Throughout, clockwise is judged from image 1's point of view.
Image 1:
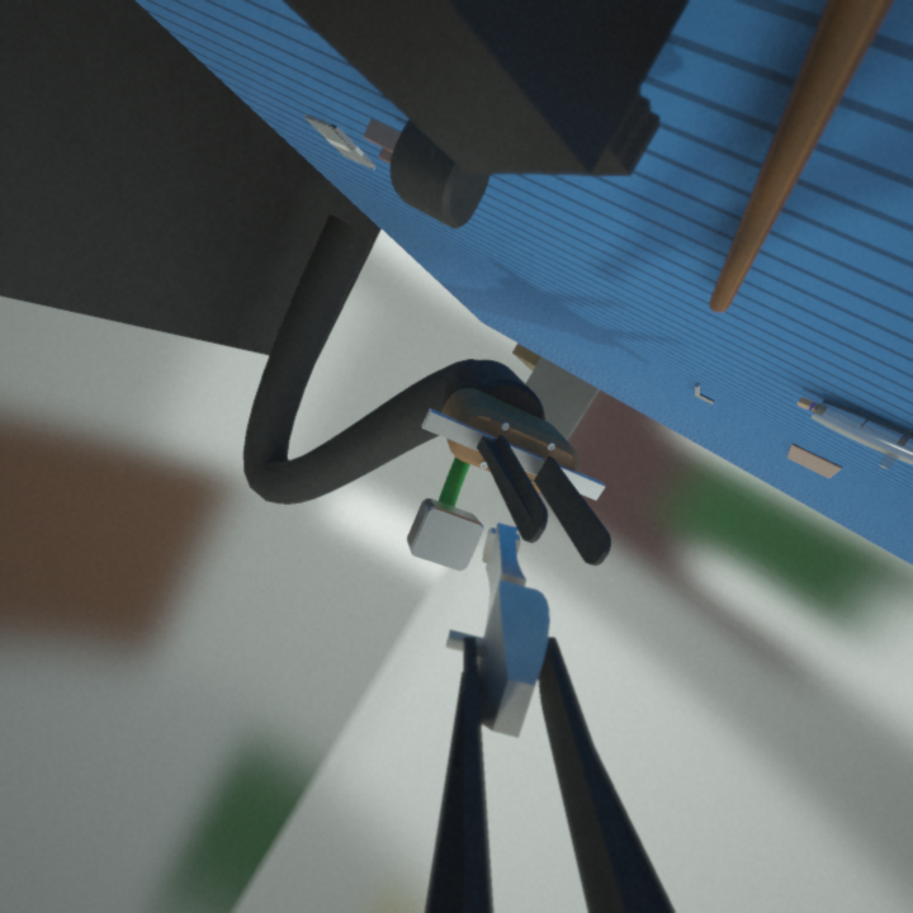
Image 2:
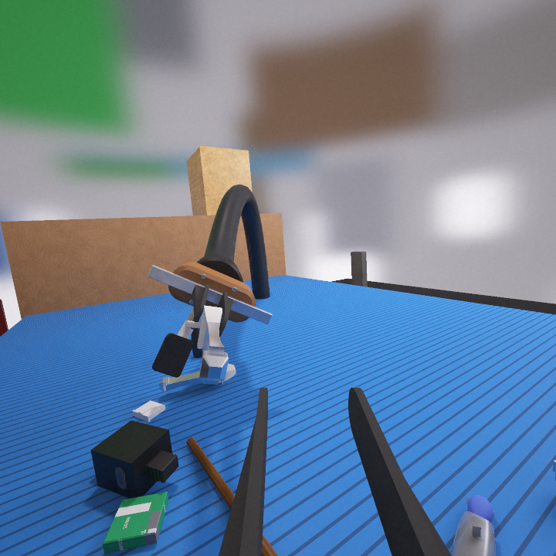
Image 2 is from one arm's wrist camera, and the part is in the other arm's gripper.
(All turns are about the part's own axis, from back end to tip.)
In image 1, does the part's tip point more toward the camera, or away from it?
Away
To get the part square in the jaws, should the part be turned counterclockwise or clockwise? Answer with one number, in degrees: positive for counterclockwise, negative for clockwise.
+13
